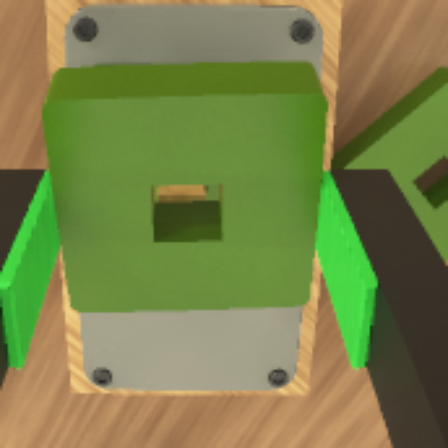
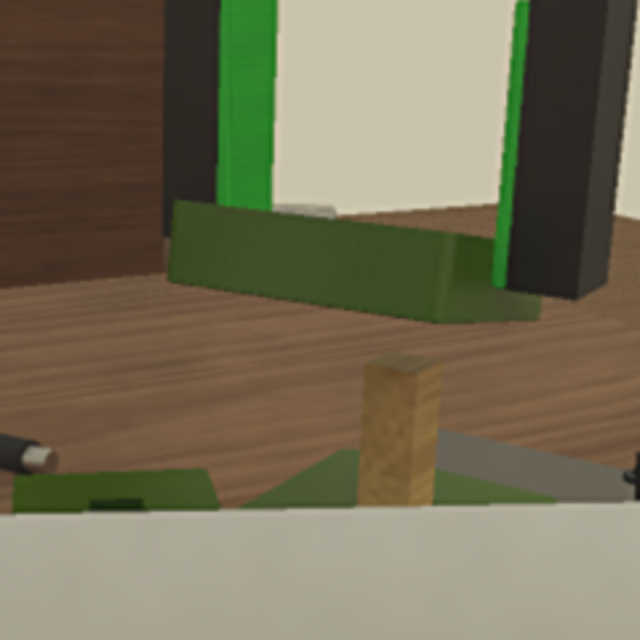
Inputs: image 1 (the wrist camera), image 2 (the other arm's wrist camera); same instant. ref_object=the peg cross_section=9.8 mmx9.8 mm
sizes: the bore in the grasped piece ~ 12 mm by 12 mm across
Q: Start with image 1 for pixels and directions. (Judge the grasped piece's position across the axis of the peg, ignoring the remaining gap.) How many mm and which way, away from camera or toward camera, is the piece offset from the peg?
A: 14.8 mm toward the camera.

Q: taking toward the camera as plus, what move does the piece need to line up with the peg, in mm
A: -14.8 mm

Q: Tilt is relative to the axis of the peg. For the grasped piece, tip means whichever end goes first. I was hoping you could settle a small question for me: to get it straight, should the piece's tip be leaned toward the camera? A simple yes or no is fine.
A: No

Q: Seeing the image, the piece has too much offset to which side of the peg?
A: The right

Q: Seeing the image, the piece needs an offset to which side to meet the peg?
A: The left

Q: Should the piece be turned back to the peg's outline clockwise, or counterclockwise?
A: clockwise

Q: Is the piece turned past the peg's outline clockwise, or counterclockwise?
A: counterclockwise

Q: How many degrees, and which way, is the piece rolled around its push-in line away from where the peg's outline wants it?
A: 2° counterclockwise.
